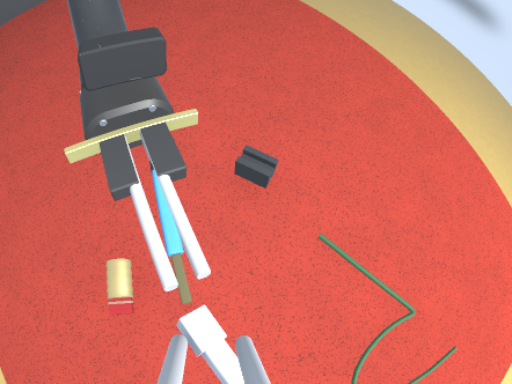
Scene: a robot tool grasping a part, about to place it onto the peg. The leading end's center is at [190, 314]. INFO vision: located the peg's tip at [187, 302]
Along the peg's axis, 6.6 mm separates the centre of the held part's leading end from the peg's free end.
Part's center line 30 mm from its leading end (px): [228, 368]
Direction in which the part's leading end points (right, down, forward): [-0.58, -0.73, 0.37]
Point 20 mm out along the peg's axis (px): [197, 343]
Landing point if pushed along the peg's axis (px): [186, 301]
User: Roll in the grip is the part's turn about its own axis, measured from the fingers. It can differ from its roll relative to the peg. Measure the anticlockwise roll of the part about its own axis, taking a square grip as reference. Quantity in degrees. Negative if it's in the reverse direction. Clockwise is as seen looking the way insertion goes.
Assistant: -16
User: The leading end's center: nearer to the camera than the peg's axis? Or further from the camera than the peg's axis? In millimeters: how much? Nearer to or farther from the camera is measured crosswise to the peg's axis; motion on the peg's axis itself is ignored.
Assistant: Unclear from this view: somewhere between 9 mm nearer and 4 mm further. A closer look or another angle would help.
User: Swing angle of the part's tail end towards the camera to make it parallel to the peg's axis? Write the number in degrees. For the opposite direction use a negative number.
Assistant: -3
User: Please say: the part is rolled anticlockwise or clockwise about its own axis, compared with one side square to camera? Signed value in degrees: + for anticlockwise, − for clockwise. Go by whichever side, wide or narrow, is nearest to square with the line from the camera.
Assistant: -20
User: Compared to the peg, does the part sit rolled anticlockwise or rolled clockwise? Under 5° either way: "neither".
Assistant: Clockwise
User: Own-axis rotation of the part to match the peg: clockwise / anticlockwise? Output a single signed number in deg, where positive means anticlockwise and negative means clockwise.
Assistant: +16
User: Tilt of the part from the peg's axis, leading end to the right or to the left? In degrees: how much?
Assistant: Left, 19°
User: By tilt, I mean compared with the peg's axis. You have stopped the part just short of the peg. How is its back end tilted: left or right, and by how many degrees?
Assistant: Right, 19°
